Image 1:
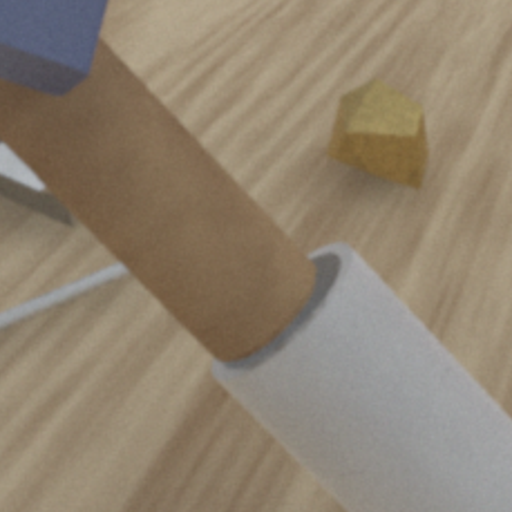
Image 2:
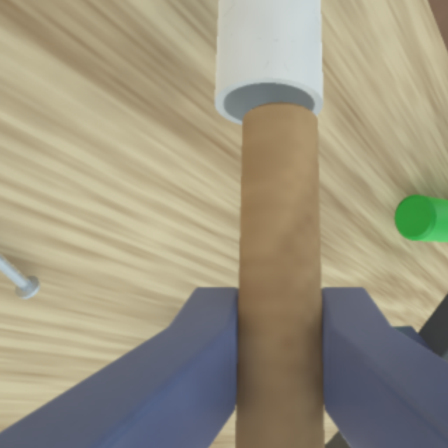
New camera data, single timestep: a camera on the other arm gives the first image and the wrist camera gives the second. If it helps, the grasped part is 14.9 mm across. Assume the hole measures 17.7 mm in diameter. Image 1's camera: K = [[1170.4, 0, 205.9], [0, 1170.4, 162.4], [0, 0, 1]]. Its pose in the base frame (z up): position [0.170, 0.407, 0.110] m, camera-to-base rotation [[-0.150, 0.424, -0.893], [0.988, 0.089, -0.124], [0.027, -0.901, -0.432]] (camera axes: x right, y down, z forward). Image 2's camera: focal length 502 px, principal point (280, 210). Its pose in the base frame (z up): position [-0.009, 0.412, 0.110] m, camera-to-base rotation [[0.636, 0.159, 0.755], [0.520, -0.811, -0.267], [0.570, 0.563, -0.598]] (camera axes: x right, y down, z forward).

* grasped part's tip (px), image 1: (270, 317)
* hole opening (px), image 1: (280, 309)
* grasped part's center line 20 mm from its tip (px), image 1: (143, 185)
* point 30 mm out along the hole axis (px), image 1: (93, 114)
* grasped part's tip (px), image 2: (280, 117)
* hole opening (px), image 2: (268, 105)
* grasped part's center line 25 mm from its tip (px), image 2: (280, 241)
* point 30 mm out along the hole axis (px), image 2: (267, 259)
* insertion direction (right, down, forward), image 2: [0.00, -0.96, 0.27]
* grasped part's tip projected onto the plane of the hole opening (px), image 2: (280, 111)
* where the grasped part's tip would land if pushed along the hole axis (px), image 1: (277, 324)
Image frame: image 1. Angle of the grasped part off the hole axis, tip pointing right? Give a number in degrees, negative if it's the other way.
0
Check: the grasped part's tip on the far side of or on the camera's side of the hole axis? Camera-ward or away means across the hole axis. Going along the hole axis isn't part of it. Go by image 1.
camera's side
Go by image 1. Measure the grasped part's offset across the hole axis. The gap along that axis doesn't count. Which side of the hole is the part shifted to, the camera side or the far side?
The camera side, 3.0 mm.
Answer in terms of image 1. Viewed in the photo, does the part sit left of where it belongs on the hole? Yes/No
Yes
